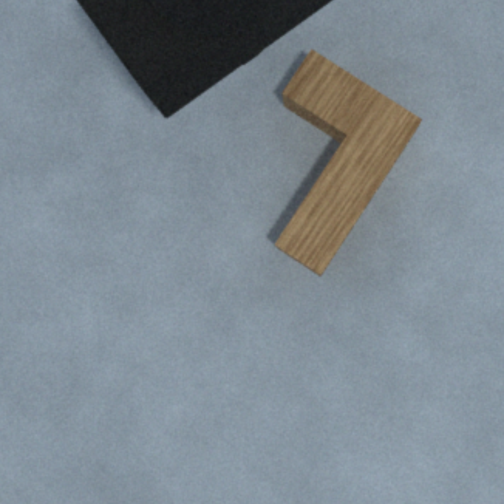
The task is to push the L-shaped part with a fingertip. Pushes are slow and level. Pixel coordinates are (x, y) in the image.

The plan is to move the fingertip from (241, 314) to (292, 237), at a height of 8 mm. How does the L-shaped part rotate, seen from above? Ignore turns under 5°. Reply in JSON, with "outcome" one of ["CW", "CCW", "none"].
{"outcome": "none"}
